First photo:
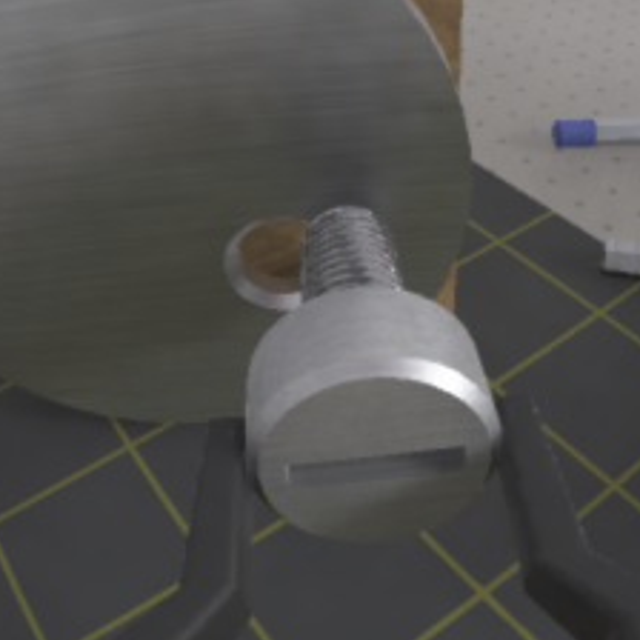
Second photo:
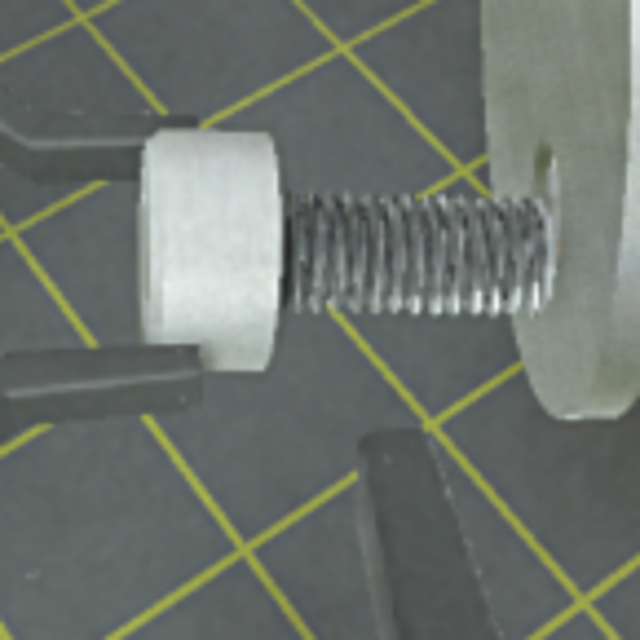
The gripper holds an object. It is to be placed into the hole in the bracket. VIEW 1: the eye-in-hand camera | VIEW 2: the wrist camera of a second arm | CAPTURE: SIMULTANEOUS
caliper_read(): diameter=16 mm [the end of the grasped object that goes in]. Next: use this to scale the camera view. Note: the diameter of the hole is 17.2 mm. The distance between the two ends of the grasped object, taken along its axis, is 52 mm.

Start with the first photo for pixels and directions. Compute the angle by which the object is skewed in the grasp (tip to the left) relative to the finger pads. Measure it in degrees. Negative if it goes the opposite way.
2
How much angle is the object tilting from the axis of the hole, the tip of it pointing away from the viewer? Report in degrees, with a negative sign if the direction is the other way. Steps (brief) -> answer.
Tip at (347, 246)
50 mm back along its center line: (374, 458)
If it were straight, that would be at (364, 499)
The difference has a component of 36.3 px toward the viewer
At about 4.73 px/mm, that's 36.3 / 4.73 = 7.7 mm
Its back end leans asin(7.7 / 50) = 9° that way, so its tip points away from the viewer
Answer: 9
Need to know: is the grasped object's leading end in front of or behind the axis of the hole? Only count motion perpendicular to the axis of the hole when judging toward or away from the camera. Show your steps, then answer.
The first photo: tip at (347, 246), hole at (284, 265)
The second photo: tip at (537, 256), hole at (545, 210)
Let g be the gap along the axis, d the offset away from the first photo's camera, and s the offset to the right in the first photo
s ≈ 10.9 mm
In the first photo it looks -3.6 mm out along the axis: 0.64 g + 0.77 d - 0.05 s = -3.6
In the second photo it looks 1.3 mm out along the axis: 0.98 g + 0.15 d - 0.09 s = 1.3
Solving: g = 3.4 mm, d = -6.8 mm
Answer: in front
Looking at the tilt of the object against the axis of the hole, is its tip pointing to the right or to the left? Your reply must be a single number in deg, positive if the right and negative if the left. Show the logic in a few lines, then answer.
Tip at (347, 246)
50 mm back along its center line: (374, 458)
If it were straight, that would be at (364, 499)
The difference has a component of 8.9 px to the right
At about 8.3 px/mm, that's 8.9 / 8.3 = 1.1 mm
Its back end leans asin(1.1 / 50) = 1° that way, so its tip points to the left
Answer: -1
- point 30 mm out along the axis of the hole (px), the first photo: (280, 395)
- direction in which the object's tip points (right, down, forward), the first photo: [-0.16, -0.54, 0.83]
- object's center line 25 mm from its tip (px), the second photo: (351, 253)
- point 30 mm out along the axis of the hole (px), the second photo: (330, 219)
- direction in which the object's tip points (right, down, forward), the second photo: [0.99, 0.02, 0.16]
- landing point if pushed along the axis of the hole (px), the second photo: (562, 255)
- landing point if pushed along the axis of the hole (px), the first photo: (346, 234)
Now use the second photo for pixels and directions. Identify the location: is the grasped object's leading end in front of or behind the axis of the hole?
in front
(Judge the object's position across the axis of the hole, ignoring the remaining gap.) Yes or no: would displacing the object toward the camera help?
No
